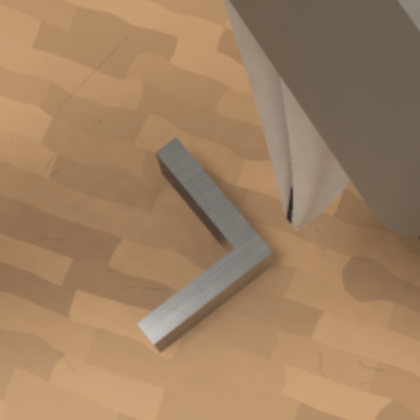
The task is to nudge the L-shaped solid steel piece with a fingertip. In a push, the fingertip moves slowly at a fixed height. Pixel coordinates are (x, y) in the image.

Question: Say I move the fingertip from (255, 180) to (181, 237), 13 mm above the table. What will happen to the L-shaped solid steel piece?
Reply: It slides, and turns counterclockwise by about 15° (seen from above).
